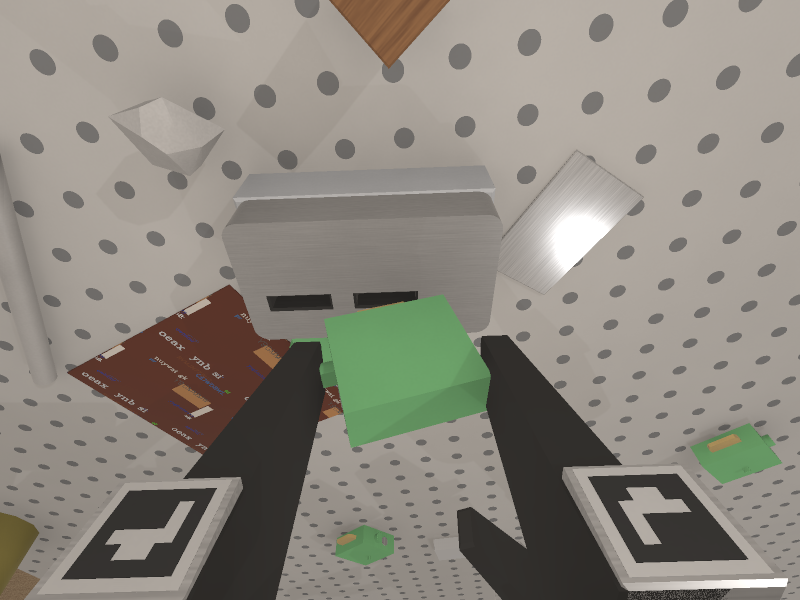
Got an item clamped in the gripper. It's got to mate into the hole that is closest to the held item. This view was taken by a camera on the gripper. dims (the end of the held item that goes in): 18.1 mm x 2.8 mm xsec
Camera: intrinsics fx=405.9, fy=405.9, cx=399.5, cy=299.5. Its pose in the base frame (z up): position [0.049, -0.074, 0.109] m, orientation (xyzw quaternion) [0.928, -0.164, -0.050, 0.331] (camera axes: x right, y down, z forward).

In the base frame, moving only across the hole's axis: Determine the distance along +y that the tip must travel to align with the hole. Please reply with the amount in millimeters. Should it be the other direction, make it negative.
-2.6
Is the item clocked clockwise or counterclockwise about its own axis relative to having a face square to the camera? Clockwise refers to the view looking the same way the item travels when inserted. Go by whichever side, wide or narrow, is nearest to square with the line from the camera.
clockwise
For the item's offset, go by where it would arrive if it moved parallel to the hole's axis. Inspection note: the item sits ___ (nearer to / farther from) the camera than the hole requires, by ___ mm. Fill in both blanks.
Nearer to, 2.1 mm
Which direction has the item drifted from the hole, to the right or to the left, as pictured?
It has drifted to the left.
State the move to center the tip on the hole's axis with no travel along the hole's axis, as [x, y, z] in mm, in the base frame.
[0.7, -2.6, 0.0]
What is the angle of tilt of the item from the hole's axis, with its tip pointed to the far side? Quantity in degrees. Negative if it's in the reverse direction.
1
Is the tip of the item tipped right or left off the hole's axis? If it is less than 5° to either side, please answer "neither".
left
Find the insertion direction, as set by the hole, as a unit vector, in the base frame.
[0.00, 0.00, -1.00]
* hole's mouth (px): (386, 299)
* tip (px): (380, 308)
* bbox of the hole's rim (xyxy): [355, 292, 415, 306]
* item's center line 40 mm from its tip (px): (418, 405)
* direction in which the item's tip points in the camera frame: [-0.28, -0.60, 0.75]
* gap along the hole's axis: 7.3 mm
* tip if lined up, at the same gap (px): (385, 313)
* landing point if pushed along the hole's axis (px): (381, 295)
